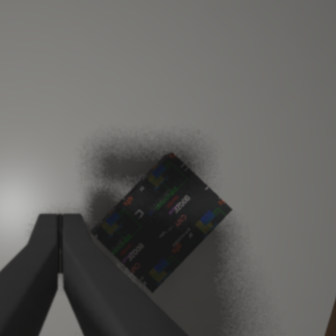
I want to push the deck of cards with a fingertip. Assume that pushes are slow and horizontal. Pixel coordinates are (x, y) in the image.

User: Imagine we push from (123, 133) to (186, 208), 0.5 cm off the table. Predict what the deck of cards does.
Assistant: It slides, and turns clockwise by about 45° (seen from above).
